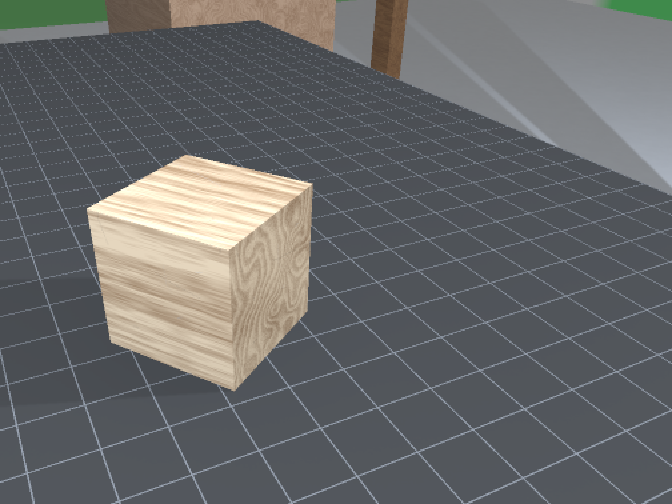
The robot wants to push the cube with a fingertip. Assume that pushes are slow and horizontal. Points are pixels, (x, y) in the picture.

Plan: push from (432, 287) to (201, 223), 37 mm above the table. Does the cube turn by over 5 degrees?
No
